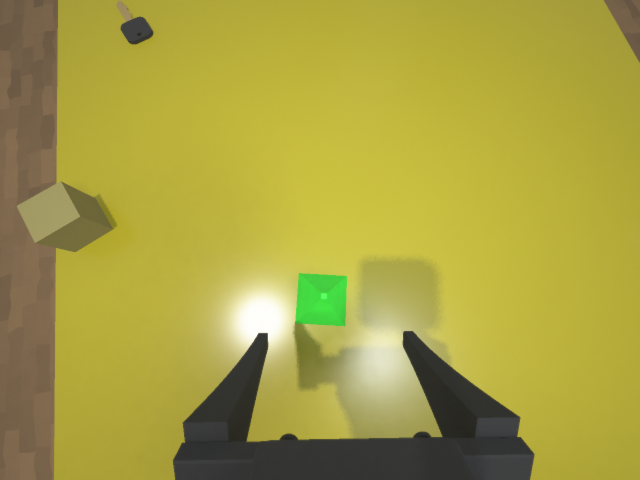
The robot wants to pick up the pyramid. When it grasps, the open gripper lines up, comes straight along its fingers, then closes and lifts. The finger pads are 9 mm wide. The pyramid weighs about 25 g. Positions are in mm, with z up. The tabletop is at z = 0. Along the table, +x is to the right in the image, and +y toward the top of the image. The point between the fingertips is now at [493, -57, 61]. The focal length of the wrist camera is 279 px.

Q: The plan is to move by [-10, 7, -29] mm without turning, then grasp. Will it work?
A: No.
